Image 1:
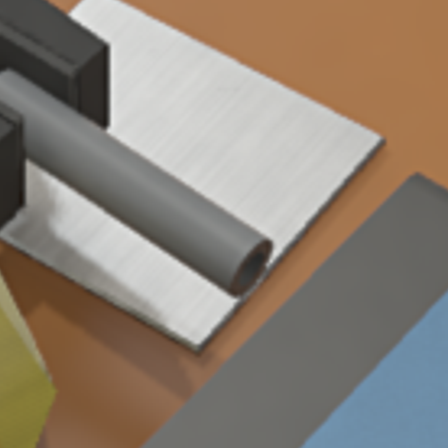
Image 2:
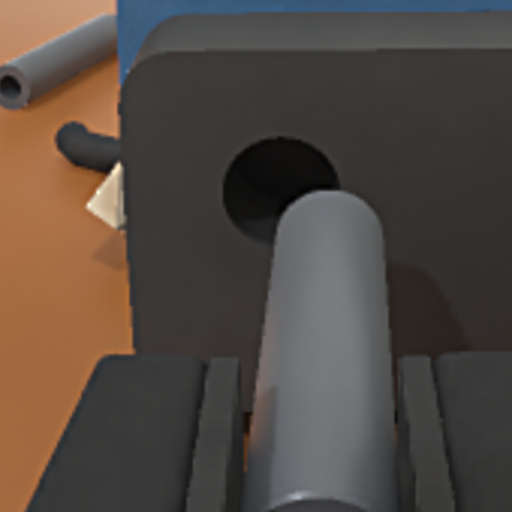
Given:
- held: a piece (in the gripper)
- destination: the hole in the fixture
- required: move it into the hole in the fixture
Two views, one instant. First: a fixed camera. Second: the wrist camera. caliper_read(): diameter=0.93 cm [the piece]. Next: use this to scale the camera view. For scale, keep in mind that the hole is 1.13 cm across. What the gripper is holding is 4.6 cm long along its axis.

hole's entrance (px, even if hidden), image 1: (347, 295)
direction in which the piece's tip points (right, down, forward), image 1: [0.73, 0.53, -0.43]
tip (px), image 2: (329, 240)
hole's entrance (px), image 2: (281, 193)
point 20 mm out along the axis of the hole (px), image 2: (275, 283)
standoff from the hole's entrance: 1.21 cm
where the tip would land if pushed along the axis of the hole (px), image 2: (328, 190)
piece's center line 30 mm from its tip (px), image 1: (79, 154)
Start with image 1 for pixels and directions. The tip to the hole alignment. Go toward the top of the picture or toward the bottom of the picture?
up
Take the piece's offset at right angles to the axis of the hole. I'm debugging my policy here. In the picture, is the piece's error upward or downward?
Downward
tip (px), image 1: (251, 268)
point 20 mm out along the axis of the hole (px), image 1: (224, 220)
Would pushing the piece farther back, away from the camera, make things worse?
No
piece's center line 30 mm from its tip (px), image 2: (323, 419)
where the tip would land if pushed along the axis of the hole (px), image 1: (327, 315)
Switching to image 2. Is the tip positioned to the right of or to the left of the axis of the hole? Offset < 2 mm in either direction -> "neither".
right
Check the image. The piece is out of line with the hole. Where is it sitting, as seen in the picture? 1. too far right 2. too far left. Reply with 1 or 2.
1
